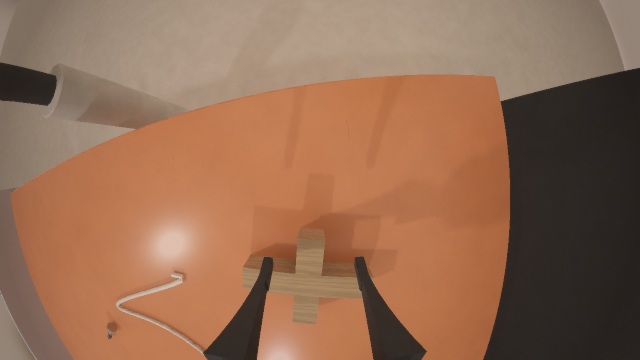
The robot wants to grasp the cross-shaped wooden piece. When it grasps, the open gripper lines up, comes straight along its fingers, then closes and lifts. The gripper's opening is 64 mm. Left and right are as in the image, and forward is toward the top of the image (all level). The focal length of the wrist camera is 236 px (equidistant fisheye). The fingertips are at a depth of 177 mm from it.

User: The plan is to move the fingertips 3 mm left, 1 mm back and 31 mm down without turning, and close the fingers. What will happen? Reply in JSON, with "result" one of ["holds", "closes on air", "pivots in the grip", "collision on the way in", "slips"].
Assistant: {"result": "holds"}

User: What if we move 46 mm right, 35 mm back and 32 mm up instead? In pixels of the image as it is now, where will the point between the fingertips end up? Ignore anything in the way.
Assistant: (376, 318)

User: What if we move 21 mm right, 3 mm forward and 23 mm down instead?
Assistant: (337, 247)
